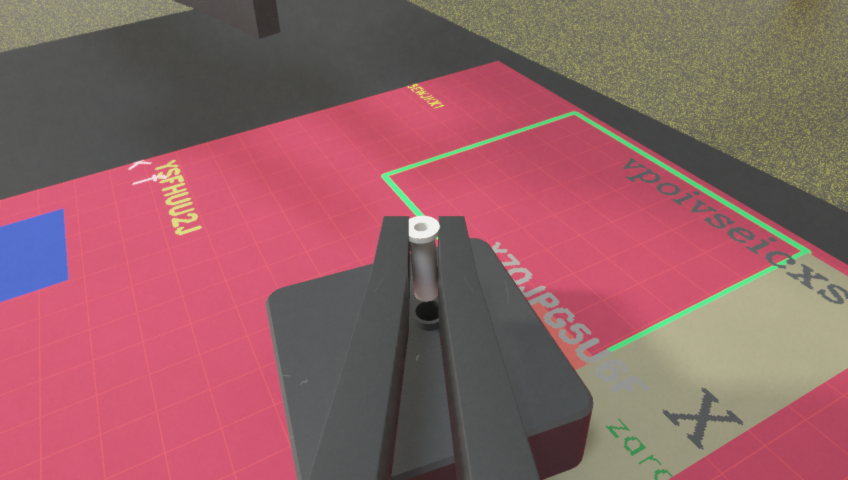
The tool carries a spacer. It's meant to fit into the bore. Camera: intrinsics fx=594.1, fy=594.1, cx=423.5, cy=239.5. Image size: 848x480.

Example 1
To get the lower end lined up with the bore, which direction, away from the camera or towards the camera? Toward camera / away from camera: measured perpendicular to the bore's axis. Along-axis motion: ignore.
Away
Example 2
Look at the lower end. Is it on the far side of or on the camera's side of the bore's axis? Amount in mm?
Camera's side, 3.0 mm
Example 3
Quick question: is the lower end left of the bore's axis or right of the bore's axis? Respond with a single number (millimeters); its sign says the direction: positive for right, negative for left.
-0.4
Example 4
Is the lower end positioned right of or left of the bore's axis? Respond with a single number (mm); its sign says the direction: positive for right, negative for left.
-0.4
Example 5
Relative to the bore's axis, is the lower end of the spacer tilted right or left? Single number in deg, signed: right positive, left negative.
0
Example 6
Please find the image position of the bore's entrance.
(429, 310)
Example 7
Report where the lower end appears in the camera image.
(426, 292)
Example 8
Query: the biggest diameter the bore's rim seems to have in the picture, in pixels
28 px
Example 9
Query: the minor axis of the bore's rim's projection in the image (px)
20 px
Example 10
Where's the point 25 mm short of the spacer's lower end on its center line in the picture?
(421, 232)
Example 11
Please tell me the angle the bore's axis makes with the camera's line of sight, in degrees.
44 degrees
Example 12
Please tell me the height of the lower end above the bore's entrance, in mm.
11.5 mm
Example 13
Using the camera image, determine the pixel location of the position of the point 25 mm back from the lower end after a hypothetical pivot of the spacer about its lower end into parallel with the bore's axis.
(421, 232)
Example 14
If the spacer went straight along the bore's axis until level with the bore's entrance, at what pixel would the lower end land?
(428, 317)
